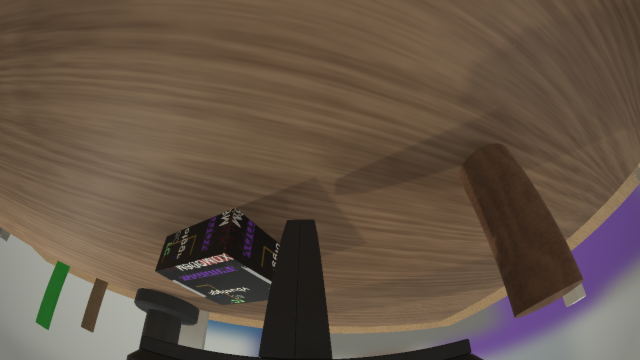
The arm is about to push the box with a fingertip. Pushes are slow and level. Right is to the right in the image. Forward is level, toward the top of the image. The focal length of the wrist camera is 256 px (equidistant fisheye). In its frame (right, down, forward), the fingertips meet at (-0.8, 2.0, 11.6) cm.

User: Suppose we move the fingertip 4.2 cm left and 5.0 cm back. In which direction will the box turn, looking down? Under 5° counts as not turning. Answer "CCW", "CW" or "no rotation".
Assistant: CW

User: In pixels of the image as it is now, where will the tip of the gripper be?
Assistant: (240, 268)
